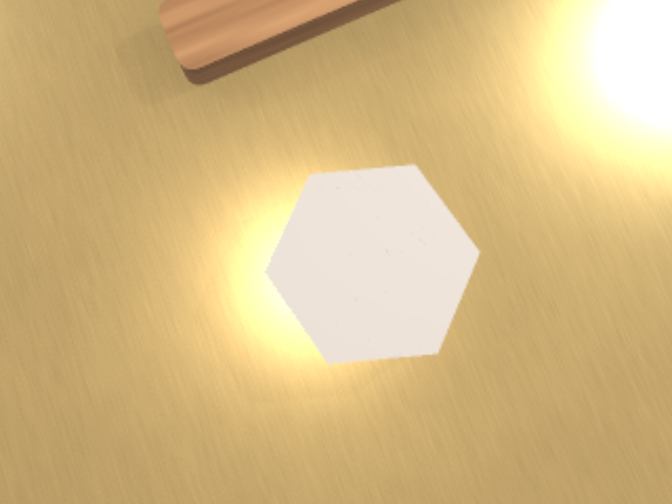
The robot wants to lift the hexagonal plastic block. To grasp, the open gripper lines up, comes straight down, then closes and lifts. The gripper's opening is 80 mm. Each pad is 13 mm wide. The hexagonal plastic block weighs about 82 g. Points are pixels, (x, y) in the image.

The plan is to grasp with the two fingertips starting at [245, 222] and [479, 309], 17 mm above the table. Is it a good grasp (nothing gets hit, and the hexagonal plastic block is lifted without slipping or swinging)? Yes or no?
Yes
